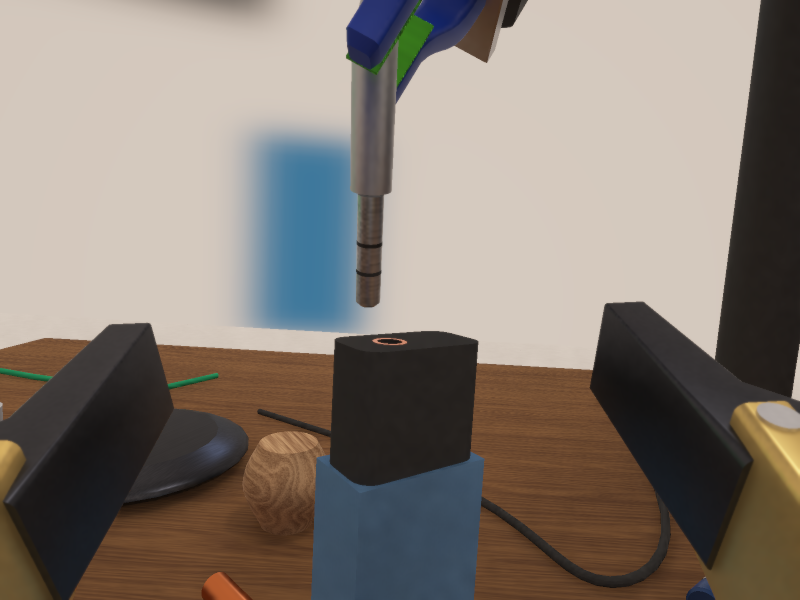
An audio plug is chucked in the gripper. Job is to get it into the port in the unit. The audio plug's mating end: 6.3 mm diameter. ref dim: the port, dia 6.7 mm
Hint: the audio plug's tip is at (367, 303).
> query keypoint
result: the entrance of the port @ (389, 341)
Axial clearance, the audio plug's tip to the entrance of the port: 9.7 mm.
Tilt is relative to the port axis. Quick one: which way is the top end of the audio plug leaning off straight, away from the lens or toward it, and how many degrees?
Toward the lens, 19°
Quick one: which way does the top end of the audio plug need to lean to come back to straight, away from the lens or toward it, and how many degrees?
Away from the lens, 19°
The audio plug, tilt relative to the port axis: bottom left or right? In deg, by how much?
right, 1 degree
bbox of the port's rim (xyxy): [377, 339, 402, 344]
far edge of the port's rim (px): (389, 339)
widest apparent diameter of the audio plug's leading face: 17 px
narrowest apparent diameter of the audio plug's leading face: 7 px
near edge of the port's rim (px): (390, 344)
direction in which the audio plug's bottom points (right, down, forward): [-0.05, 0.90, 0.43]
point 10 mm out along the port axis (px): (391, 303)
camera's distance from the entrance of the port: 13.5 cm
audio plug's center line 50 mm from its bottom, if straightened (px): (377, 106)
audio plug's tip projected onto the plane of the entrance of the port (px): (366, 340)
